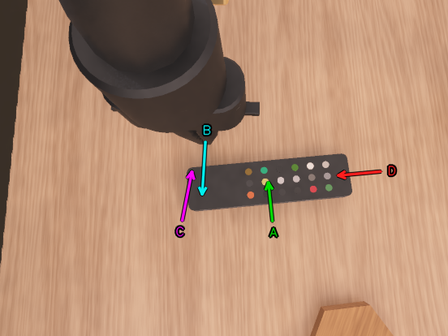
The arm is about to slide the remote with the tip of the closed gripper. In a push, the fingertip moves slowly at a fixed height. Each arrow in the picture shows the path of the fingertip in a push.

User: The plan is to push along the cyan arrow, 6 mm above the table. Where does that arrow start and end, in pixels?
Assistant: From (205, 141) to (202, 194)

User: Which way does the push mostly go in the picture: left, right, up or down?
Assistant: down

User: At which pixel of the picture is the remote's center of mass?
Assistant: (268, 182)

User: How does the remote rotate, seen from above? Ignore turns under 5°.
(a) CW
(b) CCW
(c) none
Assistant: b
